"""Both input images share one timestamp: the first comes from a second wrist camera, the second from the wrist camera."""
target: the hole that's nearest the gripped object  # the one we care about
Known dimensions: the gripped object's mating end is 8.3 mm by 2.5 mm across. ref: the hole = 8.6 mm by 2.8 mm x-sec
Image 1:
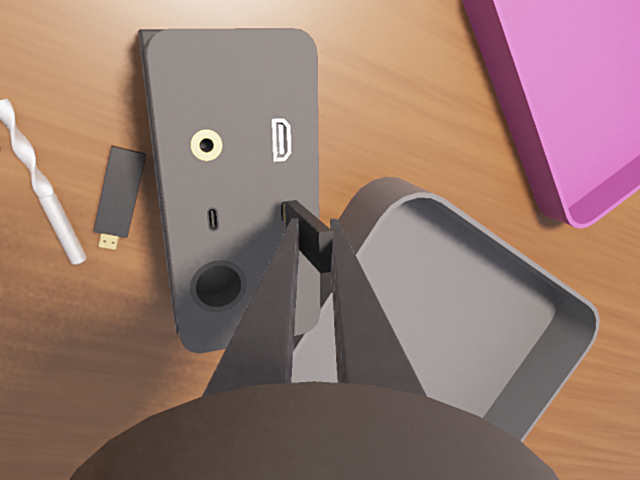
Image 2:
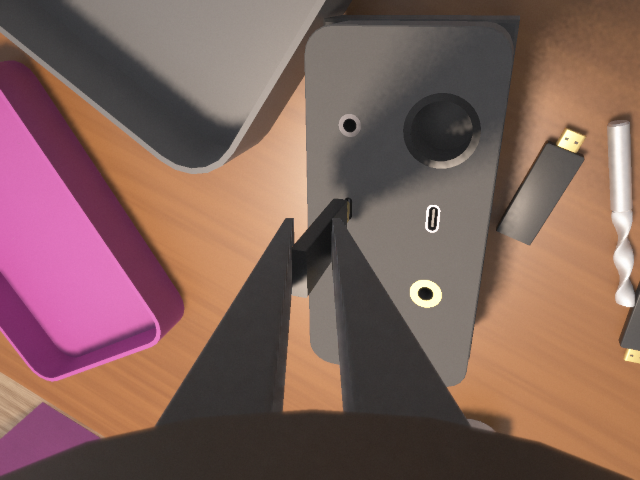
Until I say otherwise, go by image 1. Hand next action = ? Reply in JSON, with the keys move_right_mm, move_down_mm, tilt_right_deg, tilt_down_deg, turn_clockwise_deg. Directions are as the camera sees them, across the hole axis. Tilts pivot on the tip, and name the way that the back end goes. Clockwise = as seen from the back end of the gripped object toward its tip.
{"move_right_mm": -0.1, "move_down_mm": 0.0, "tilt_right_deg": 0, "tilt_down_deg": 0, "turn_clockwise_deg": 0}
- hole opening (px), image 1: [284, 211]
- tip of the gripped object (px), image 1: [286, 213]
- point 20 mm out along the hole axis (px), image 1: [298, 225]
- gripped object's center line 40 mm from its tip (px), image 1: [318, 245]
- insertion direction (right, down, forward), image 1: [-0.33, -0.33, 0.88]
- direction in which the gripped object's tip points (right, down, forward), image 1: [-0.33, -0.33, 0.88]
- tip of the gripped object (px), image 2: [346, 211]
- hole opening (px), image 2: [348, 208]
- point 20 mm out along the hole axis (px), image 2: [331, 231]
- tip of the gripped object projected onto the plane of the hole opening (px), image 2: [348, 208]
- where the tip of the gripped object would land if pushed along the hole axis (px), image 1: [284, 211]
